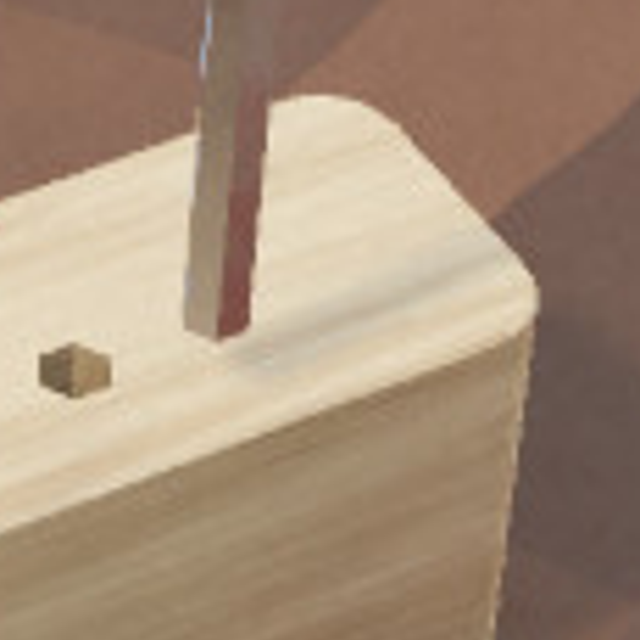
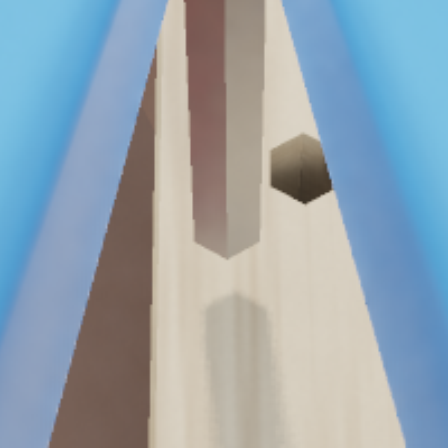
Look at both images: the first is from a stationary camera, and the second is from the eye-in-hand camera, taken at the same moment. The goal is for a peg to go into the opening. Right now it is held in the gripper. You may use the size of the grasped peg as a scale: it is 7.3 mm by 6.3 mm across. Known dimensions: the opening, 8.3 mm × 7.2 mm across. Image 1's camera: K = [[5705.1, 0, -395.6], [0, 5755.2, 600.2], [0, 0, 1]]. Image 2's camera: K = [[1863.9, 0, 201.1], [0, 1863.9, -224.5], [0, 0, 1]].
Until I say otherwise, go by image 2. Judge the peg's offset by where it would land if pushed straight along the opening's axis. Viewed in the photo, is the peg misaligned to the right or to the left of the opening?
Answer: Left
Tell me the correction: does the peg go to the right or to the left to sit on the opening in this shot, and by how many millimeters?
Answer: To the right, 8 millimeters
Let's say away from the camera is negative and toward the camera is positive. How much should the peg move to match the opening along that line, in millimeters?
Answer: -11 mm
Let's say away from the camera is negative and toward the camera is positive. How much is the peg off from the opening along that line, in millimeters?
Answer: +11 mm
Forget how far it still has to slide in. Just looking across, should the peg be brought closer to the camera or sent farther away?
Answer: farther away
